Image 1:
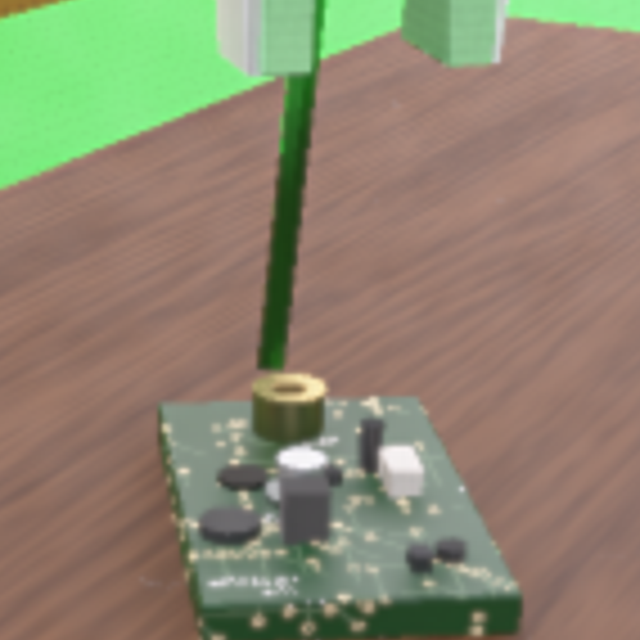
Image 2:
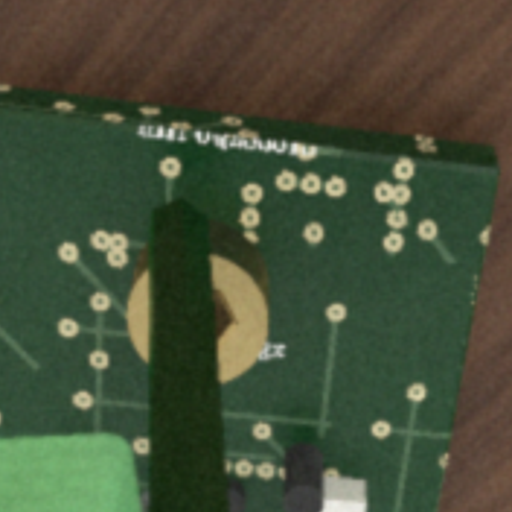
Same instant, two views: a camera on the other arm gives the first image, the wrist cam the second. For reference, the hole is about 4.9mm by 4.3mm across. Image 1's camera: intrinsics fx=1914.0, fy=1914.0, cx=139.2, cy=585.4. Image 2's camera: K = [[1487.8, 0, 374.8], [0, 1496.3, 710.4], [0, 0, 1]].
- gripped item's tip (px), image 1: (270, 367)
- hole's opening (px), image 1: (289, 387)
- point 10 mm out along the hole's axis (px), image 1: (291, 319)
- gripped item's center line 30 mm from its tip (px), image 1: (293, 159)
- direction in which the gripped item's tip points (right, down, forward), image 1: [-0.07, 0.88, 0.47]
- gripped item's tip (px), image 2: (178, 227)
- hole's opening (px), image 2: (198, 321)
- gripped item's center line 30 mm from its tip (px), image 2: (185, 448)
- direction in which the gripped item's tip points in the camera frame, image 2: [-0.11, -0.64, 0.76]
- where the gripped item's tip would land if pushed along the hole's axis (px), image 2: (178, 225)
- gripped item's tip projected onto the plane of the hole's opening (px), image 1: (270, 369)
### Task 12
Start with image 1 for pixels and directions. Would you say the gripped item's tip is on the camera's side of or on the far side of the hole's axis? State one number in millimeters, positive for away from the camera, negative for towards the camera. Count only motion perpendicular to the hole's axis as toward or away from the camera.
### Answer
6
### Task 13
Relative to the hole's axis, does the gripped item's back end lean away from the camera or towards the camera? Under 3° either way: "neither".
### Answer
neither
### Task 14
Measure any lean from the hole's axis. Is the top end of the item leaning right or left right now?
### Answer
Right
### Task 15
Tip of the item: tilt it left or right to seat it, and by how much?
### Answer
Right by 4°
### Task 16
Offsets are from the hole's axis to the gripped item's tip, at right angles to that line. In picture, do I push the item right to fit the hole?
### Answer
Yes
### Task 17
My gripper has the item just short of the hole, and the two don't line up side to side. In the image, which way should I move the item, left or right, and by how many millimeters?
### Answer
Right, 3 mm
